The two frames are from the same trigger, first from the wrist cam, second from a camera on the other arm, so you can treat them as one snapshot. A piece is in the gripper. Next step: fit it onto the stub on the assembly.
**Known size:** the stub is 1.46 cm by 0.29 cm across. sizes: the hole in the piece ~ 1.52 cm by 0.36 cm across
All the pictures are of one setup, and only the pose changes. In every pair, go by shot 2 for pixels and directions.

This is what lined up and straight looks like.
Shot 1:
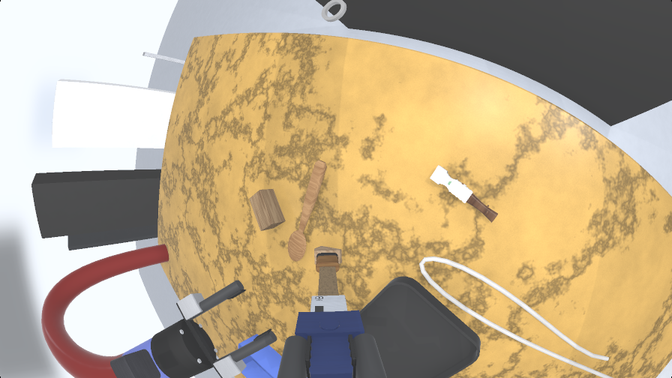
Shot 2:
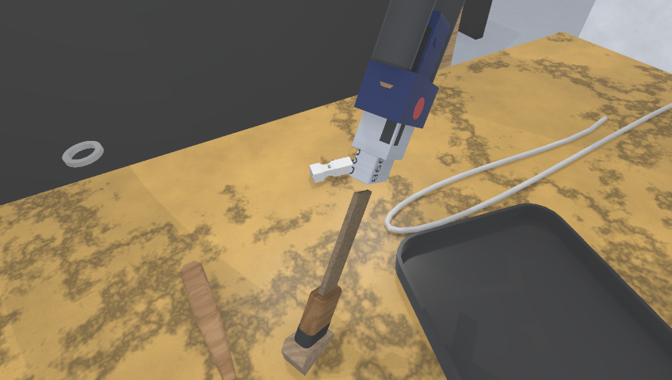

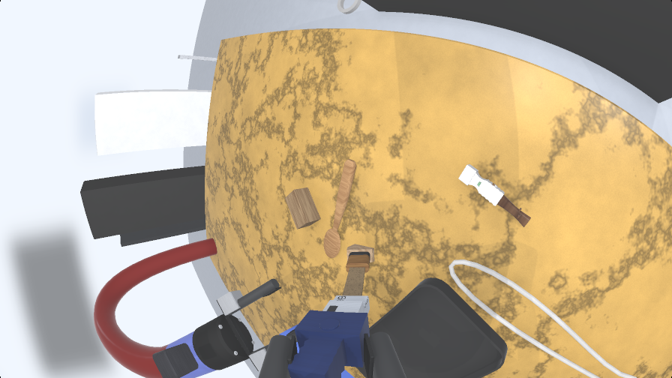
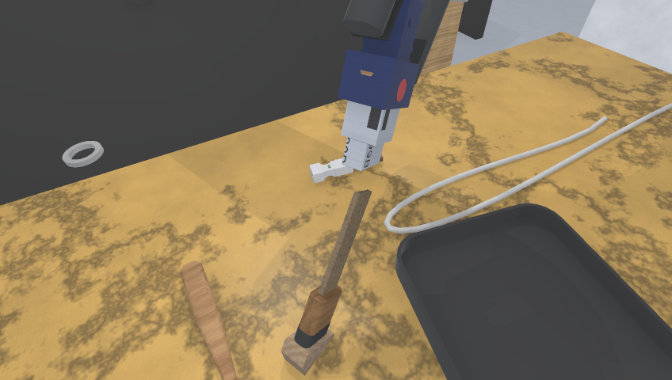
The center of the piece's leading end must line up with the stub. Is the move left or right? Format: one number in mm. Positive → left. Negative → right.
-5.7

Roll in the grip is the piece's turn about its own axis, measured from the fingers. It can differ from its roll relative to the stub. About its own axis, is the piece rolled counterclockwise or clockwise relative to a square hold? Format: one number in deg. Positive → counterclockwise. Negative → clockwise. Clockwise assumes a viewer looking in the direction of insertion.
7

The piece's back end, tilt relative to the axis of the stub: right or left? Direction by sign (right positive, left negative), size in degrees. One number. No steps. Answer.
-6

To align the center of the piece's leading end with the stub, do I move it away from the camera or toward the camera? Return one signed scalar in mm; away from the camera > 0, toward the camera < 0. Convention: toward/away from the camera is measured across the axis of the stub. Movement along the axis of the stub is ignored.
-5.6
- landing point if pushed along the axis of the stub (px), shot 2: [353, 184]

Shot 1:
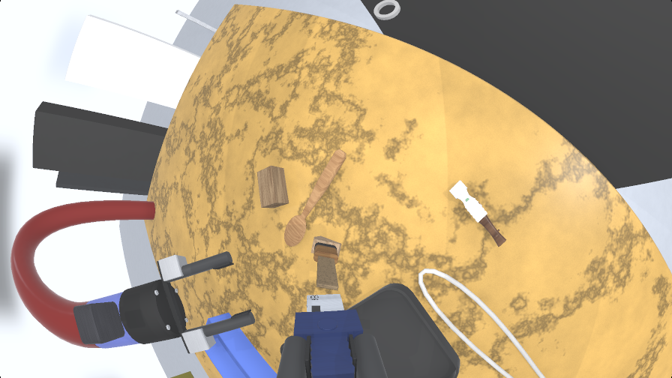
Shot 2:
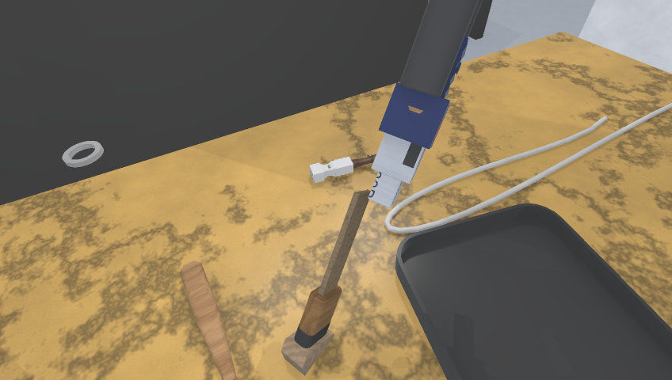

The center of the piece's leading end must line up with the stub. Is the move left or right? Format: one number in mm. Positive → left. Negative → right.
9.9

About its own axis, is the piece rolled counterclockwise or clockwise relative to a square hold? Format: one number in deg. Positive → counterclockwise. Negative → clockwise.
0

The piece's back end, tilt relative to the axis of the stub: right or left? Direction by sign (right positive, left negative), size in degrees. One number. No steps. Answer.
1

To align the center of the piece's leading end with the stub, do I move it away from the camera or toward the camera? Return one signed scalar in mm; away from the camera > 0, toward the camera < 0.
4.1
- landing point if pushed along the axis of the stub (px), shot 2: [382, 200]

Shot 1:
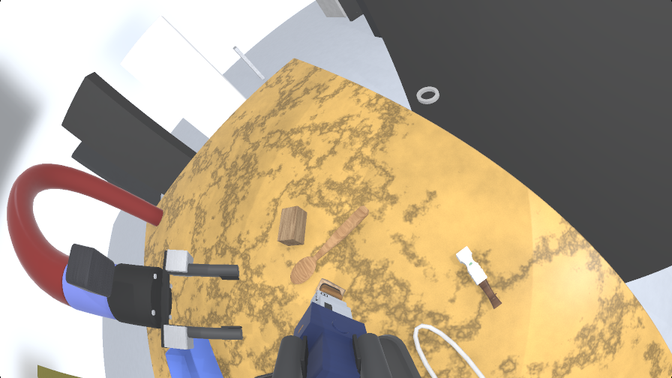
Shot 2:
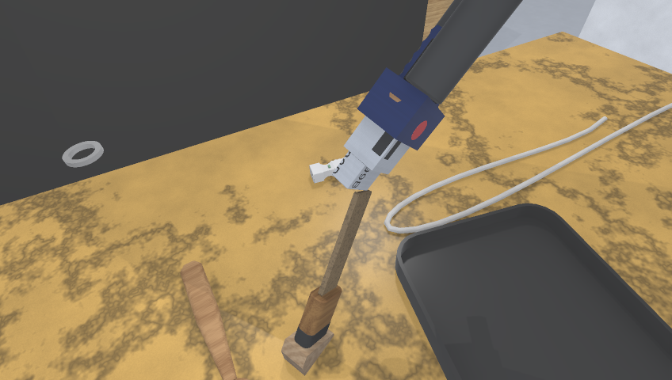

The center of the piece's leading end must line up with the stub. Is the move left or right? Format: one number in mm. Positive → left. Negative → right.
-7.5

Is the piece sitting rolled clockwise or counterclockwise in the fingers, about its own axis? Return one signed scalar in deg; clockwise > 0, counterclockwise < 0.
30

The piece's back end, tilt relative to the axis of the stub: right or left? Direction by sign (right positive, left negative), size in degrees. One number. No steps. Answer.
17

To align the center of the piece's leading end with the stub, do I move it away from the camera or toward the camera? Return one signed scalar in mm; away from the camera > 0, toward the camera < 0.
4.4
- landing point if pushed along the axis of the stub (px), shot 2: [348, 188]

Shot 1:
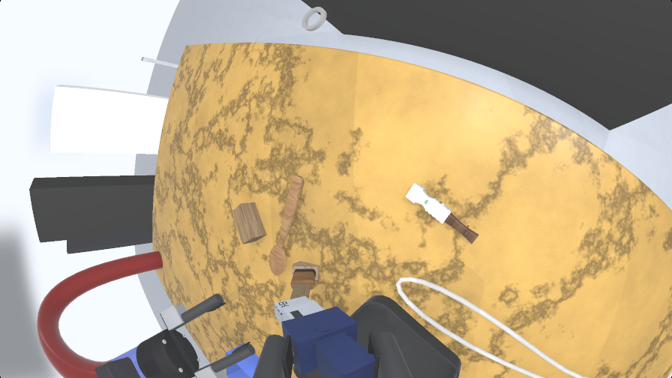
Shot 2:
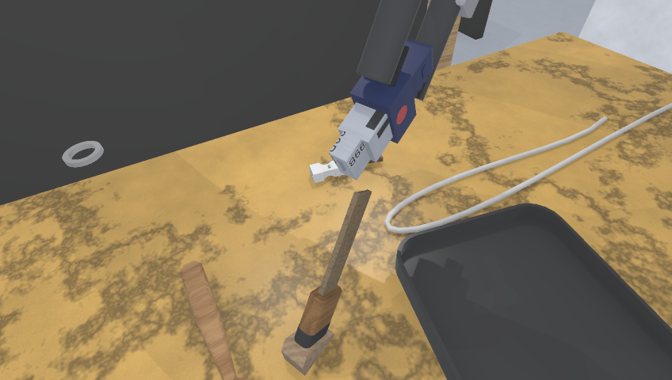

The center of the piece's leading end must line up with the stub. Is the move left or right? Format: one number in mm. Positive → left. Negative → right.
-13.3

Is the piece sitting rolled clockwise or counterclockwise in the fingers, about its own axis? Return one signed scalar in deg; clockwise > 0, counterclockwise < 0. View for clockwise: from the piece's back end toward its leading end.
1

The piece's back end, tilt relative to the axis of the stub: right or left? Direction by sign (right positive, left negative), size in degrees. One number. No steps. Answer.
13

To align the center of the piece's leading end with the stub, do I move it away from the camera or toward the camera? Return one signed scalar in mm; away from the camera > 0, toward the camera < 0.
-4.7
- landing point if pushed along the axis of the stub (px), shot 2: [338, 180]
